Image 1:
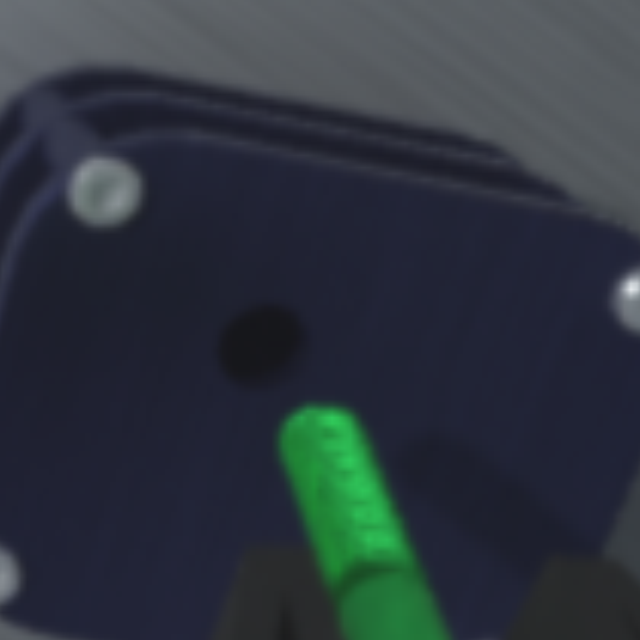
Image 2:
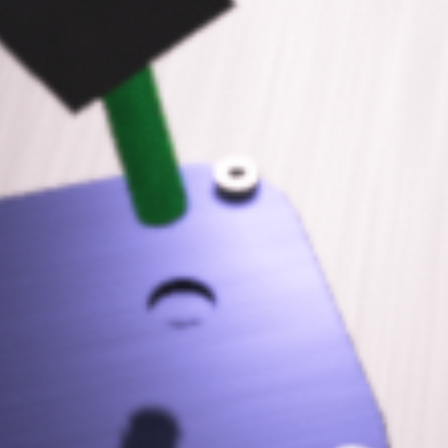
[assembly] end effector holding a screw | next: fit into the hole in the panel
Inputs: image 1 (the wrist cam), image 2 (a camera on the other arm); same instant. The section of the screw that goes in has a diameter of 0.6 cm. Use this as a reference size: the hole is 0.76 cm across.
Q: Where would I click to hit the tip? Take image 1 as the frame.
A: (321, 438)
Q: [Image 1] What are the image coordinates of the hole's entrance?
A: (264, 348)
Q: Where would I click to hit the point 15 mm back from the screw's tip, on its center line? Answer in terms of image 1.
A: (365, 556)
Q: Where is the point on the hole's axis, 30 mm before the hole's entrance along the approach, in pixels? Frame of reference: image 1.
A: (396, 511)
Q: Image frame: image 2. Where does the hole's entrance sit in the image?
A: (182, 301)
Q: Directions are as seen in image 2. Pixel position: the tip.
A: (163, 210)
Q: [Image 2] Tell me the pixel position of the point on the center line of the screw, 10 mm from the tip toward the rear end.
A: (141, 136)
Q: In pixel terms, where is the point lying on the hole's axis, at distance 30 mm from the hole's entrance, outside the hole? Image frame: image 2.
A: (171, 85)
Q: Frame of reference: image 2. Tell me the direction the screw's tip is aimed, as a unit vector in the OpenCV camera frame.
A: [0.20, 0.70, 0.68]
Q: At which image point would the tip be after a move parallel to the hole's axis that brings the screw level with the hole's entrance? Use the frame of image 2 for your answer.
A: (168, 308)
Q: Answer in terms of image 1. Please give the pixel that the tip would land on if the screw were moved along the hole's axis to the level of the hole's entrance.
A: (265, 367)
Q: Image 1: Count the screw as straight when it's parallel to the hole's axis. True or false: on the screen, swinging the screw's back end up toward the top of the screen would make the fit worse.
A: False
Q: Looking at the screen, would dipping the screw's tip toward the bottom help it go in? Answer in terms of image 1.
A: Yes
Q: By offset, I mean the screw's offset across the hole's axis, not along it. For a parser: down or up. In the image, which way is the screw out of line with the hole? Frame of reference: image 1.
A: down
